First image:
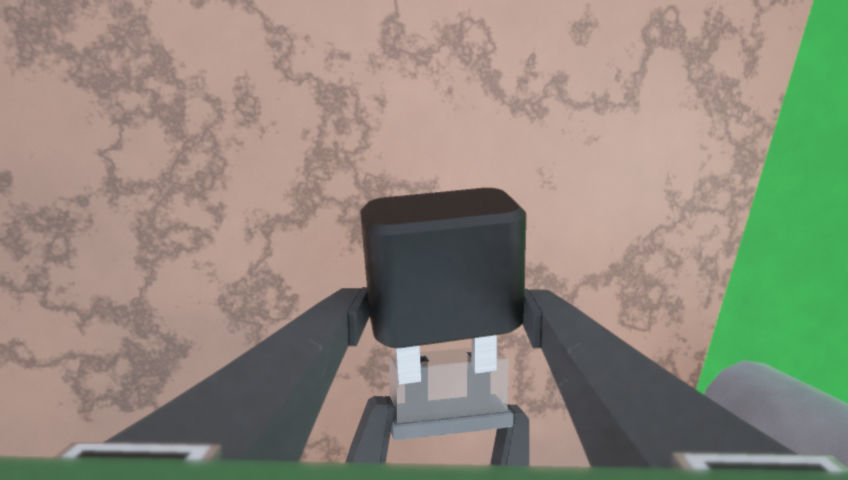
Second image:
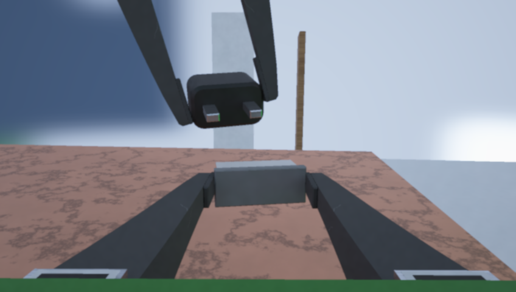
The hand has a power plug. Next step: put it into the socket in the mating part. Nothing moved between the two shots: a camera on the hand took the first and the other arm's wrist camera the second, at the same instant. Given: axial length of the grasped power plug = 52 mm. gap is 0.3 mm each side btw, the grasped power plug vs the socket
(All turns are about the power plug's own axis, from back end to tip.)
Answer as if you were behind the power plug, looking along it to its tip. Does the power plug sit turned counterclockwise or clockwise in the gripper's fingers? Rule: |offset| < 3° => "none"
counterclockwise

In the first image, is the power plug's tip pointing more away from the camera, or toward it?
away

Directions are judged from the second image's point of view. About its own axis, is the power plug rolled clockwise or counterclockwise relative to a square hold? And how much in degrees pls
12° clockwise
